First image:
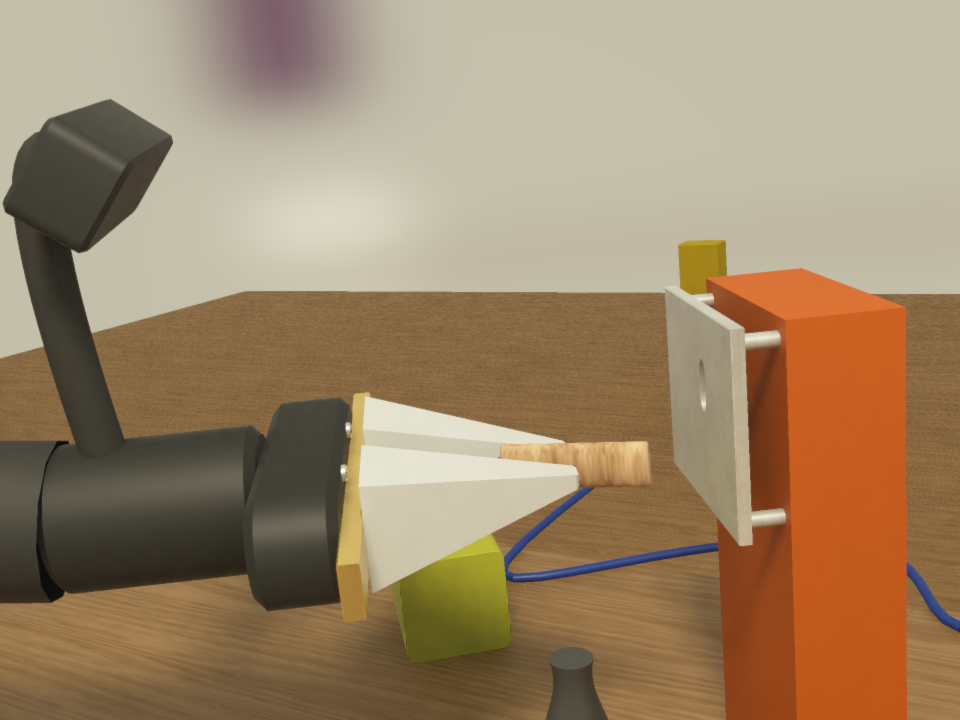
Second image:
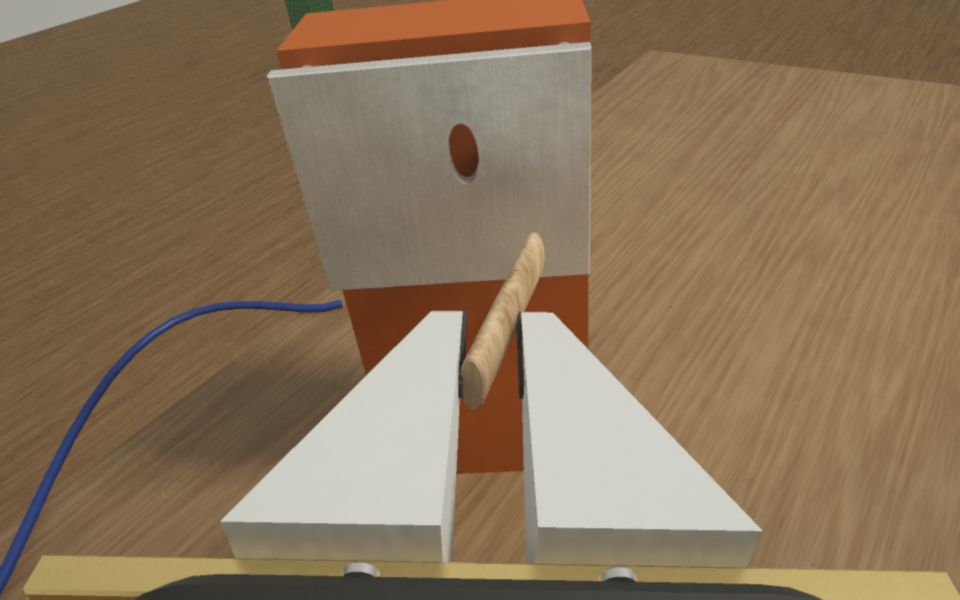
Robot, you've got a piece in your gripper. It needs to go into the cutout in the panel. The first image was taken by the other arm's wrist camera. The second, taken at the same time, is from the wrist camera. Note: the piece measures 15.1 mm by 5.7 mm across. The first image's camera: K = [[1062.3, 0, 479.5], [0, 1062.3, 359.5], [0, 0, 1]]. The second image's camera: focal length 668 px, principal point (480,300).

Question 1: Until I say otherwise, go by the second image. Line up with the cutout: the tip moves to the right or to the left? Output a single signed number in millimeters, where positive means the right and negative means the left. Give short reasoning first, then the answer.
Tip at (533,256), cutout at (463,154)
Gap along the axis ≈ 21.9 mm
Pushed straight in, it lands at (530,211)
Its miss has a component of 66.8 px to the right
Scale that way ≈ 3.71 px/mm
Offset = 66.8 / 3.71 = 18.0 mm
Answer: -18.0
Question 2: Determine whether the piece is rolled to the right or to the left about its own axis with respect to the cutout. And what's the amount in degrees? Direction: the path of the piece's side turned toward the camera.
Right, 5°
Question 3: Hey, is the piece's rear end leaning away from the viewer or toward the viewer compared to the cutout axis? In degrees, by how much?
Away, 2°
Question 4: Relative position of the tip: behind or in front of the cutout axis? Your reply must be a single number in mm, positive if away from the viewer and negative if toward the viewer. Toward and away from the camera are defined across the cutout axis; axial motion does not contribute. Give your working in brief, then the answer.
The second image: tip at (533,256), cutout at (463,154)
The first image: tip at (649,464), cutout at (702,385)
Let g be the gap along the axis, d the offset away from the second image's camera, and s the offset to the right in the second image
s ≈ 18.0 mm
In the second image it looks 23.1 mm out along the axis: 0.44 g + 0.89 d - 0.1 s = 23.1
In the first image it looks 18.6 mm out along the axis: 0.97 g + 0.09 d - 0.23 s = 18.6
Solving: g = 21.8 mm, d = 17.2 mm
Answer: 17.2
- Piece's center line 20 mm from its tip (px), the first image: (585,465)
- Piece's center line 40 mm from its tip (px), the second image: (482,364)
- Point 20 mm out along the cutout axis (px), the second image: (460,192)
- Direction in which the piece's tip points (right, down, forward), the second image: [0.33, -0.61, 0.72]
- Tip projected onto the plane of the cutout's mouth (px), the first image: (719,456)
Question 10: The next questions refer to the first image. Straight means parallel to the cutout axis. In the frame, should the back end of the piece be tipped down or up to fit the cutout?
down
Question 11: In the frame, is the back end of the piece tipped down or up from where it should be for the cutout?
up
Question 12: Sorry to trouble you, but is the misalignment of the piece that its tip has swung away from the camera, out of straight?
No
